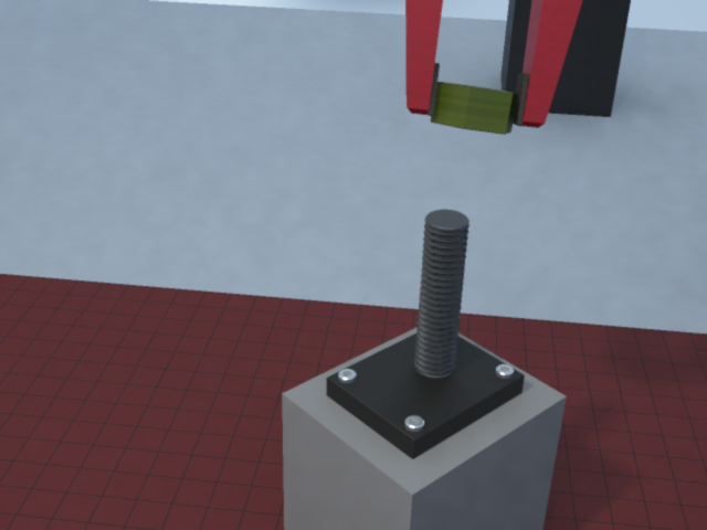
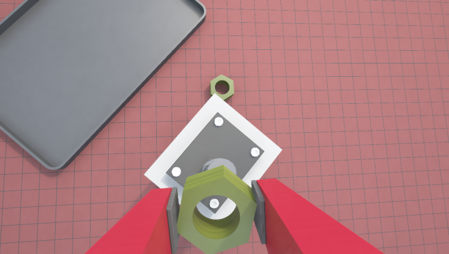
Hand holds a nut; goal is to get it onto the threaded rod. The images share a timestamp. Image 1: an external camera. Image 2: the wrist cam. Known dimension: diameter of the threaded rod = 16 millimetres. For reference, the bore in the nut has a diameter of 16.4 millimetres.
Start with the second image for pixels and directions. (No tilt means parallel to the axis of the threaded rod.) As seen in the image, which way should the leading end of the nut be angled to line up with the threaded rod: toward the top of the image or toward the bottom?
bottom
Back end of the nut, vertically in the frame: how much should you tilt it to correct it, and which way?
17°, up
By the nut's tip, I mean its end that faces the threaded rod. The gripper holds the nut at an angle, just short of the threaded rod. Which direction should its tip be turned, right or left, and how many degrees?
Left, 4 degrees
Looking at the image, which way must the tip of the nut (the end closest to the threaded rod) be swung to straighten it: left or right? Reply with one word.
left
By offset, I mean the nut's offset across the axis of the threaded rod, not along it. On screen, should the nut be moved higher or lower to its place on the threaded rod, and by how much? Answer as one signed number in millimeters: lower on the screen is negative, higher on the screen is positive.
+9.0 mm
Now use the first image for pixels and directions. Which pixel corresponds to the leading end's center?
(471, 127)
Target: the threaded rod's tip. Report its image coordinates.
(447, 218)
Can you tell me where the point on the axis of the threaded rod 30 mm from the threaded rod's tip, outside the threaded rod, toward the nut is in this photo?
(454, 138)
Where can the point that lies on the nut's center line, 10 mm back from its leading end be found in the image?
(476, 98)
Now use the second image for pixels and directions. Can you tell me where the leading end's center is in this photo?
(216, 200)
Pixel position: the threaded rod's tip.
(221, 173)
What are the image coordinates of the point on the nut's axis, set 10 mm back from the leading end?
(216, 212)
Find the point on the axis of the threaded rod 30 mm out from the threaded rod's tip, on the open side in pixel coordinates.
(228, 176)
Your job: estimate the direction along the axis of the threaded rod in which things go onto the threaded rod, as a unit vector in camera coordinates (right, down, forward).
[-0.11, 0.13, 0.99]
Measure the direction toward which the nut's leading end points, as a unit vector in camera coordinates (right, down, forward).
[-0.03, -0.17, 0.98]
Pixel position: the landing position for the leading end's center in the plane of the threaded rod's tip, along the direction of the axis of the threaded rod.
(211, 191)
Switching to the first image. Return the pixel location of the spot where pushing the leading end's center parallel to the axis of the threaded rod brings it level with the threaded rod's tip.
(463, 208)
